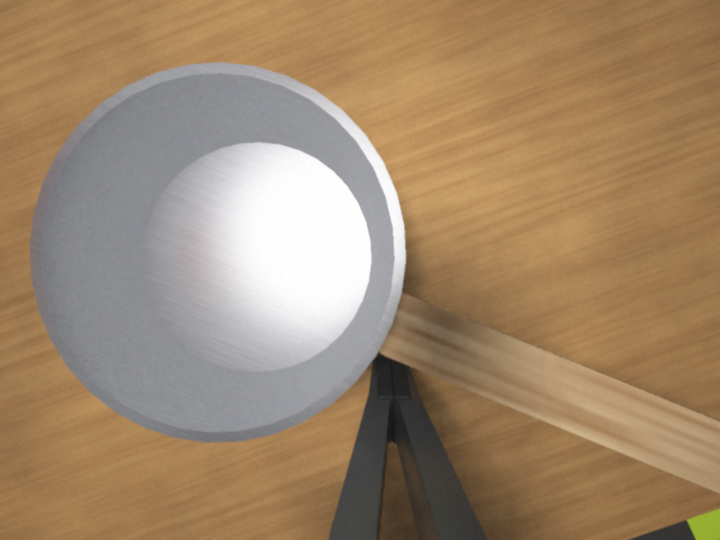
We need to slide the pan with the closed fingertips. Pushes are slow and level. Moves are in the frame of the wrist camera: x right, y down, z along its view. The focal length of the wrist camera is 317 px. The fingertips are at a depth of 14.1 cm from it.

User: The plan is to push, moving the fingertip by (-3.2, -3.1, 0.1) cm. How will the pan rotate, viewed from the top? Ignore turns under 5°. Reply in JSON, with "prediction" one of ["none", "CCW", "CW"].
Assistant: {"prediction": "none"}

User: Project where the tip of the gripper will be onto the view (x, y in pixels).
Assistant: (316, 308)
